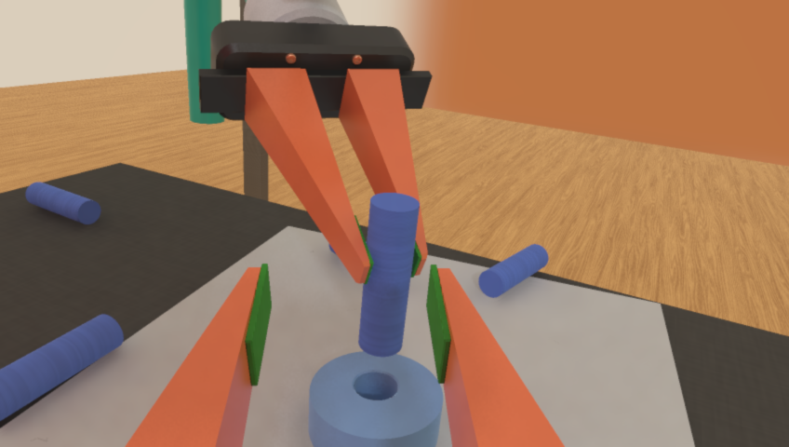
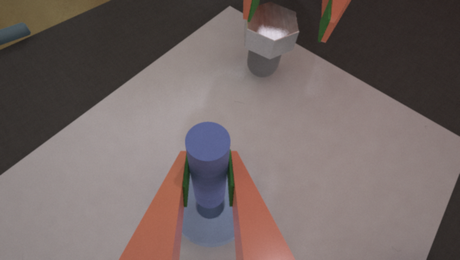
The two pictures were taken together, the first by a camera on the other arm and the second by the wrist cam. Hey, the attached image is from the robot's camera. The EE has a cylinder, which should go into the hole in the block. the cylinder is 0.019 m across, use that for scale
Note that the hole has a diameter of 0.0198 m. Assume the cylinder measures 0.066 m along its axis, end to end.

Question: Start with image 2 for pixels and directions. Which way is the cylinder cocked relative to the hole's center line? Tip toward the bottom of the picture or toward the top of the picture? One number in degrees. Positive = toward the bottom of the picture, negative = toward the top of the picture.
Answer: 3
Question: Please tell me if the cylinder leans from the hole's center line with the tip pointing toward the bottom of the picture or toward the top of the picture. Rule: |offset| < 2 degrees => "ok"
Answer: down
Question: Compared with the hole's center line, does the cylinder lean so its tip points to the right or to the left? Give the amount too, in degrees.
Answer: 0 degrees
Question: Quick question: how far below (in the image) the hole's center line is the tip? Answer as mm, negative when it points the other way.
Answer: -0.9
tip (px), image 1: (380, 343)
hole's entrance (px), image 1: (376, 384)
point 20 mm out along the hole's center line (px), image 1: (379, 346)
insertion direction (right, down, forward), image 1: [-0.08, 0.92, 0.37]
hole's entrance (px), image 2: (210, 203)
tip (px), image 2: (209, 193)
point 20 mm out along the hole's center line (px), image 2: (209, 195)
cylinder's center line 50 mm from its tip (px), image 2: (208, 157)
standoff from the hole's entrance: 22.4 mm
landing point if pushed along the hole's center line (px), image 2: (210, 202)
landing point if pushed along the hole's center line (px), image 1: (376, 385)
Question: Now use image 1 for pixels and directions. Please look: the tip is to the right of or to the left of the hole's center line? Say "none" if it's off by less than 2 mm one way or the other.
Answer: none
